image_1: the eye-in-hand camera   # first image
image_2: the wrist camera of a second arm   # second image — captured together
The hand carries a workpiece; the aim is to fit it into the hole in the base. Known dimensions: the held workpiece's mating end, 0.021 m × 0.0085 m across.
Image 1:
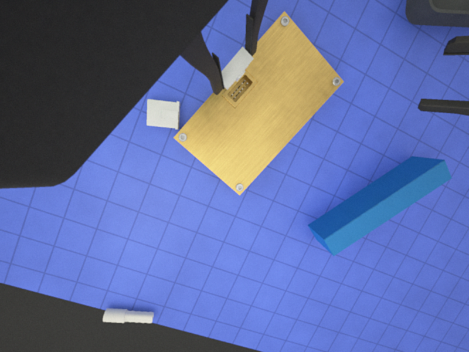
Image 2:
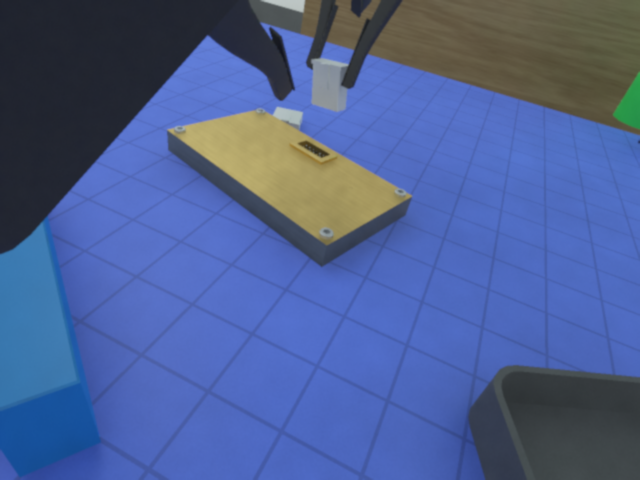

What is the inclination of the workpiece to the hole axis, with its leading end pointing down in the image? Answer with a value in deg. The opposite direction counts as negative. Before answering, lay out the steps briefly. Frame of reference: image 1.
Leading end at (233, 73)
20 mm back along its center line: (234, 69)
If it were straight, that would be at (237, 65)
The difference has a component of 4.0 px down in the image
At about 1.77 px/mm, that's 4.0 / 1.77 = 2.3 mm
Its top leans asin(2.3 / 20) = 7° that way, so its leading end points up in the image
So: -7
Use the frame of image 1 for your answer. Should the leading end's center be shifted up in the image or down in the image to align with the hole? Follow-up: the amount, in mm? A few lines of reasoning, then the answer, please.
Leading end at (233, 73), hole at (240, 88)
Gap along the axis ≈ 24.8 mm
Pushed straight in, it lands at (229, 81)
Its miss has a component of 6.5 px up in the image
Scale that way ≈ 1.32 px/mm
Offset = 6.5 / 1.32 = 4.9 mm
So: Down, 4.9 mm
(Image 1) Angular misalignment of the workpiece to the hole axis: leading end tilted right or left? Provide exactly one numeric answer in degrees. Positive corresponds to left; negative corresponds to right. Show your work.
Leading end at (233, 73)
20 mm back along its center line: (234, 69)
If it were straight, that would be at (237, 65)
The difference has a component of 2.7 px left
At about 1.64 px/mm, that's 2.7 / 1.64 = 1.6 mm
Its top leans asin(1.6 / 20) = 5° that way, so its leading end points right
So: -5
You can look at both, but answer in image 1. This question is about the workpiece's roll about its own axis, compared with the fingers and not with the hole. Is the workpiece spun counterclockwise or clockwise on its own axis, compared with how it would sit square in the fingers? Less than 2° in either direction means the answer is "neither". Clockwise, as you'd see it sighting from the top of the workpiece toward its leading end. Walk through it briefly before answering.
Across its leading end, its midline runs from (228, 69) to (237, 78)
Square in the fingers, that would run from (228, 69) to (237, 78)
So it's rolled about 0°
So: neither
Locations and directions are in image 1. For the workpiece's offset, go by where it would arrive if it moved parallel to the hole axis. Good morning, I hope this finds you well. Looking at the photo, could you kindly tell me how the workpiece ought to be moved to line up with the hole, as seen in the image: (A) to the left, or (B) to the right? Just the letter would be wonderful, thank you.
B
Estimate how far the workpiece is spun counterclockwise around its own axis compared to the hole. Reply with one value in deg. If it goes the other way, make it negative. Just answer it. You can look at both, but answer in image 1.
0
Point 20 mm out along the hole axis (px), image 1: (244, 83)
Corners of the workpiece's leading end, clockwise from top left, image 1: (239, 56), (248, 66), (227, 90), (218, 81)
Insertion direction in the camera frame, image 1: [-0.12, -0.19, 0.97]
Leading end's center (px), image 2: (328, 106)
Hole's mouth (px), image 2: (313, 148)
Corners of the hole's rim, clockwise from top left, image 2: (296, 143), (306, 140), (330, 154), (321, 158)
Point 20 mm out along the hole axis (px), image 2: (318, 118)
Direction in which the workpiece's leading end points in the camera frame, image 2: [-0.05, 0.83, 0.56]
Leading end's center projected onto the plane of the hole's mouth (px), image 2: (321, 143)
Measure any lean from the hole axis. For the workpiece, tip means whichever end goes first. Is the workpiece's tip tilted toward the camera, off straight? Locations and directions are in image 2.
Yes.
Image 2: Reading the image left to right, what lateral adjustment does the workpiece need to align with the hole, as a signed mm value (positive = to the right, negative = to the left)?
-4.3 mm
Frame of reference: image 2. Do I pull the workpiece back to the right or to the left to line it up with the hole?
left
